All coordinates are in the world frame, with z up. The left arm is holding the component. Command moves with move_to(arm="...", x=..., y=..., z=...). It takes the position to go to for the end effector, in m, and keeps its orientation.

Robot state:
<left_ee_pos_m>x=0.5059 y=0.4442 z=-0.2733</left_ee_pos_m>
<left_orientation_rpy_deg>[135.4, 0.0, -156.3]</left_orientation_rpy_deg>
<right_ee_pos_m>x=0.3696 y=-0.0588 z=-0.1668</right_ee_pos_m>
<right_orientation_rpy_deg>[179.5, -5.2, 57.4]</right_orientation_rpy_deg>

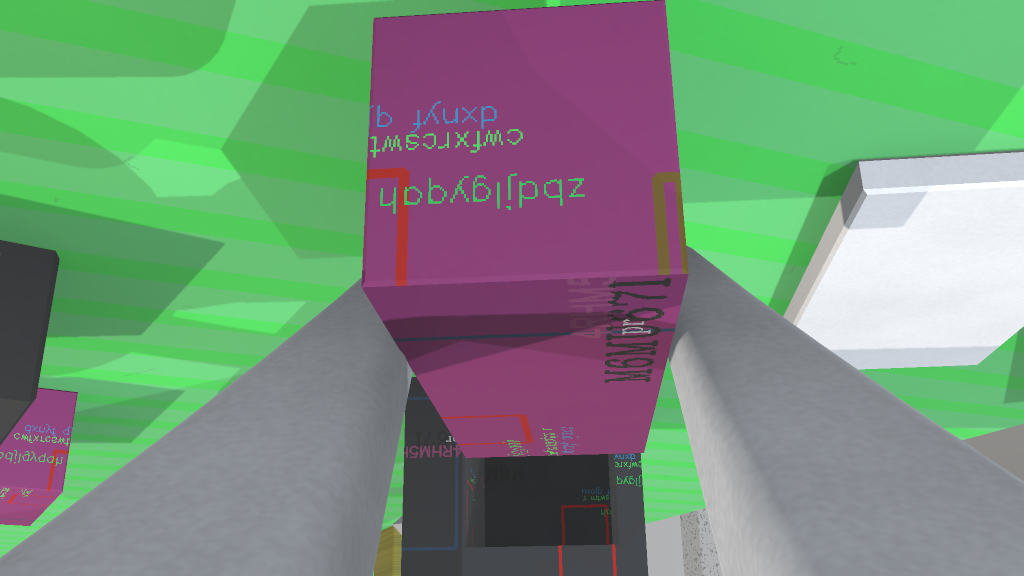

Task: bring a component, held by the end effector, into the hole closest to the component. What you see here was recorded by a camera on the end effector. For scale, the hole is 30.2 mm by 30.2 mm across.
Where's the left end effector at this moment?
x=0.5059 y=0.4442 z=-0.2733

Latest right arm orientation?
[179.5, -5.2, 57.4]

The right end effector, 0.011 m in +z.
move_to(arm="right", x=0.3696, y=-0.0588, z=-0.1558)
